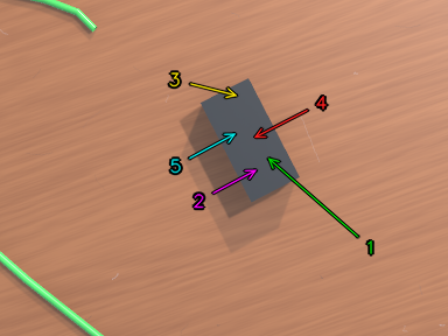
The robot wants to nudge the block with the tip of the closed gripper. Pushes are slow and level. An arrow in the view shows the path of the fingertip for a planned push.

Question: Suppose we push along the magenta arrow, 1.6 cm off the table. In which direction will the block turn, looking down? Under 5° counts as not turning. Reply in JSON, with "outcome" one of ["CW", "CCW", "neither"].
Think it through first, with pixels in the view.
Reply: The push goes from (213, 193) to (255, 170).
In the view, it goes mostly right.
The center of mass is at (249, 140).
The push's line passes below the center of mass.
Pushing right, below the center of mass, turns it counterclockwise.
Answer: {"outcome": "CCW"}
